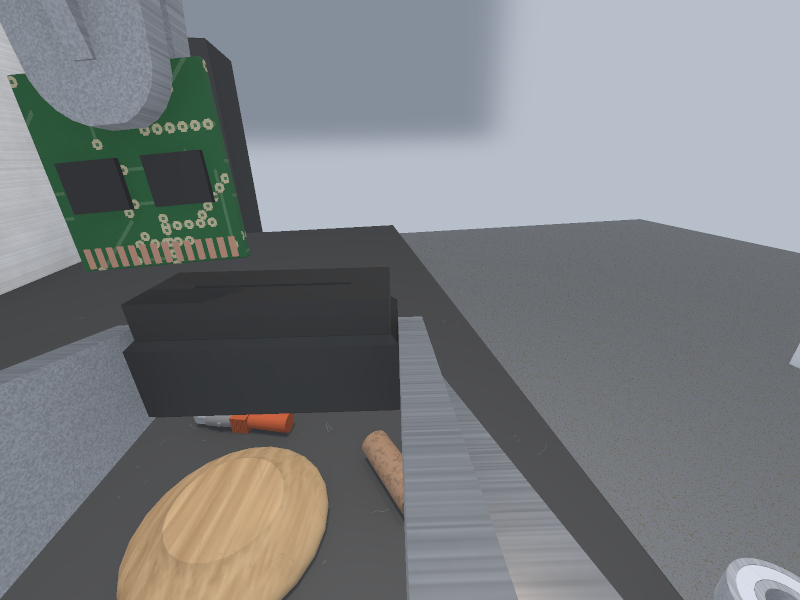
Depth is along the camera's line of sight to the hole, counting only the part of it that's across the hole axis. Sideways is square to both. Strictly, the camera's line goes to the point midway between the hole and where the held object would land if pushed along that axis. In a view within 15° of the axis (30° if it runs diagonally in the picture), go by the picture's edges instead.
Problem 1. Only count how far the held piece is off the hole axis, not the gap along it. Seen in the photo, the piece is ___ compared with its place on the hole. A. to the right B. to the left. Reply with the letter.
B

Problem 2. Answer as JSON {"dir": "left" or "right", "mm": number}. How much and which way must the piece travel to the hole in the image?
{"dir": "right", "mm": 16}

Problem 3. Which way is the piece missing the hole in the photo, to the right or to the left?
It's missing it to the left.

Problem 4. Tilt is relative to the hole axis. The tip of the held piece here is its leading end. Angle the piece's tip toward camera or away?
away

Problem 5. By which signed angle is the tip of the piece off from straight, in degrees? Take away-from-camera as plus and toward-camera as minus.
-6°

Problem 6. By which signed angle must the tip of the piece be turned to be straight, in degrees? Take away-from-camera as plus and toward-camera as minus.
+6°
